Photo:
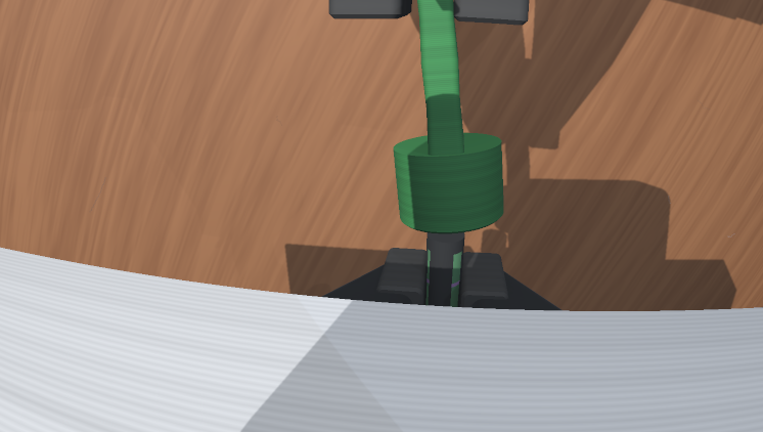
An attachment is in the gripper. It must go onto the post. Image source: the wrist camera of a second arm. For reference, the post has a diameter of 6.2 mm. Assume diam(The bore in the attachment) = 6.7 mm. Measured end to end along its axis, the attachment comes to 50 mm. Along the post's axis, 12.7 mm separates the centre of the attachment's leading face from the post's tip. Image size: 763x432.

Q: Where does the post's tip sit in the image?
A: (445, 233)
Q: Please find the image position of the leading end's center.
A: (452, 214)
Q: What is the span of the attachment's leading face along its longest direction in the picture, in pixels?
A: 104 px
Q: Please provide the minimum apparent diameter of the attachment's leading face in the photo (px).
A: 36 px
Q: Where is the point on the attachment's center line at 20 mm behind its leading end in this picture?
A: (439, 40)
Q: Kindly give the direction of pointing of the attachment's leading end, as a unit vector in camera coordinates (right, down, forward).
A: [0.08, 0.95, 0.29]
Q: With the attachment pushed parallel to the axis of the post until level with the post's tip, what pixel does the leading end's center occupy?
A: (446, 303)
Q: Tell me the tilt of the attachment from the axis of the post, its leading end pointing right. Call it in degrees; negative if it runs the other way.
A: 7
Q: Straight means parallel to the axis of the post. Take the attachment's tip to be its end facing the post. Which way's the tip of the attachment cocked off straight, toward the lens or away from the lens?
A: Toward
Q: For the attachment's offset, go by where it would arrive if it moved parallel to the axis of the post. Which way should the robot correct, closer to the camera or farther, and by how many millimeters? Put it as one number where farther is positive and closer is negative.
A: +19.4 mm
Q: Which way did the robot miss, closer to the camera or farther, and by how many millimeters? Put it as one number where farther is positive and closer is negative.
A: -19.4 mm
